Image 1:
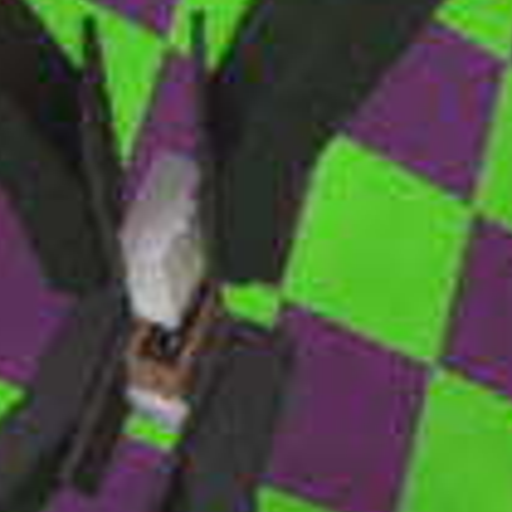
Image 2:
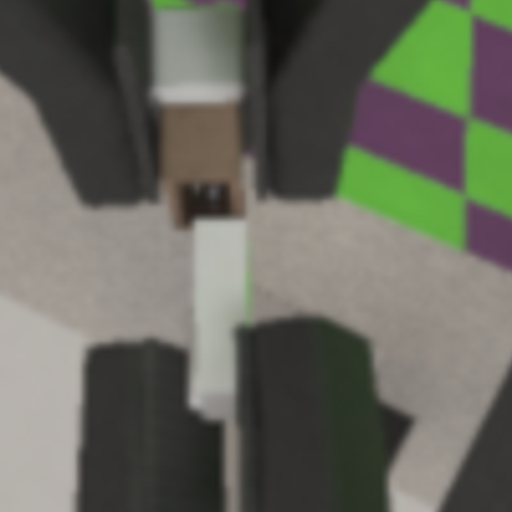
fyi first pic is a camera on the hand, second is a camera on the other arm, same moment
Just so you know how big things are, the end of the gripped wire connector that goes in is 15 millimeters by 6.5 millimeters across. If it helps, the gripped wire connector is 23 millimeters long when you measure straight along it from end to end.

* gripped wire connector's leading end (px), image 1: [174, 281]
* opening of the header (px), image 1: [174, 321]
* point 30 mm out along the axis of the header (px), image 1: [154, 226]
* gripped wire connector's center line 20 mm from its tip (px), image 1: [162, 217]
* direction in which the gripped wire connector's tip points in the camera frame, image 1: [0.02, 0.34, 0.94]
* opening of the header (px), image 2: [206, 204]
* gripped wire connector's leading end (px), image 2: [222, 238]
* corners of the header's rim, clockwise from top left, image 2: [174, 182], [229, 181], [235, 224], [184, 226]
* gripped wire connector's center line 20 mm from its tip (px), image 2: [226, 382]
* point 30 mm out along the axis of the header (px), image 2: [210, 429]
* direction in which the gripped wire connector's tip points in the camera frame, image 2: [-0.04, -0.97, 0.25]
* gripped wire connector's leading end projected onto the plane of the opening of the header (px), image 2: [222, 218]
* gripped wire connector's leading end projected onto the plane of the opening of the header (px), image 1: [176, 289]
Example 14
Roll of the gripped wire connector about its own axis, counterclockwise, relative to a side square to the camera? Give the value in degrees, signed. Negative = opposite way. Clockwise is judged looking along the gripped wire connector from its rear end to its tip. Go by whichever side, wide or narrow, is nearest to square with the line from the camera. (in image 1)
-32.3
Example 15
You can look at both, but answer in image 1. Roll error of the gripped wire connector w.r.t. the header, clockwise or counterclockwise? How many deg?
counterclockwise, 0.6°
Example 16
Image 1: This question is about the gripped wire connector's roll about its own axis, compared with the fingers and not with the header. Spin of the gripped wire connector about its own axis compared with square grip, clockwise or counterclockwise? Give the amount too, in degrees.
clockwise, 24.1°
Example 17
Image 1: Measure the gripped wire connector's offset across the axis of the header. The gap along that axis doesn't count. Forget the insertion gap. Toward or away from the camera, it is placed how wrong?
Too far away from the camera
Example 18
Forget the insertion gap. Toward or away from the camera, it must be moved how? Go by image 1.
Toward the camera
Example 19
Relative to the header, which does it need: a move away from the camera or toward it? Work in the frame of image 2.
toward
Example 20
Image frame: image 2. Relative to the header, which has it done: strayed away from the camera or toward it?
away
